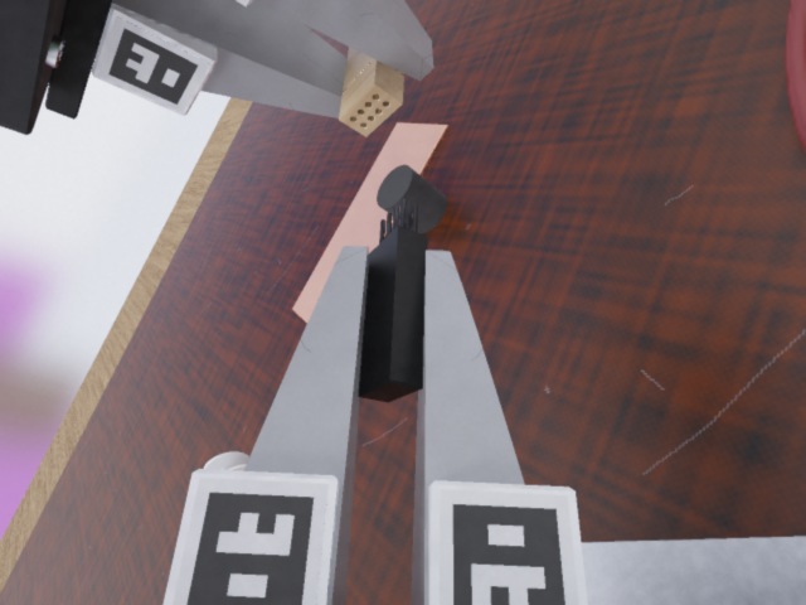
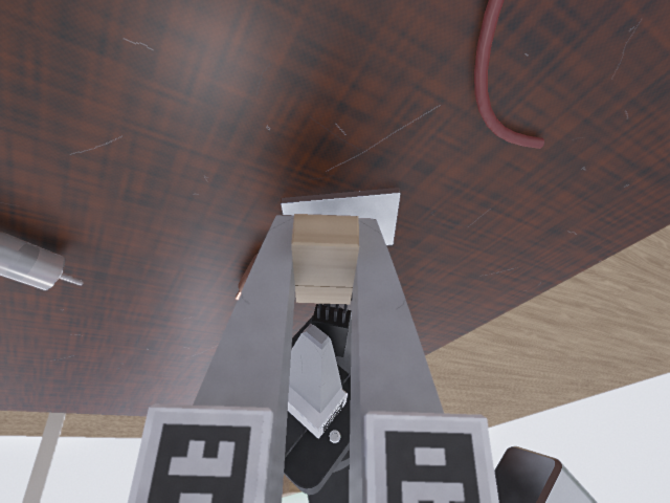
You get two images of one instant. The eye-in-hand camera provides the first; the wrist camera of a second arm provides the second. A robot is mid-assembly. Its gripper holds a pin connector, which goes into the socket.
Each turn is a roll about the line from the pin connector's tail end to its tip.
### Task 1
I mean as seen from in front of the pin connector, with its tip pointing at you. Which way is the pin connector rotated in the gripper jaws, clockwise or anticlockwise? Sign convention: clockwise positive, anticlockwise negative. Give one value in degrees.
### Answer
-28

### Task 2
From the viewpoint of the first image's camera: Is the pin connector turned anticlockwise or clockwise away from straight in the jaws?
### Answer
clockwise
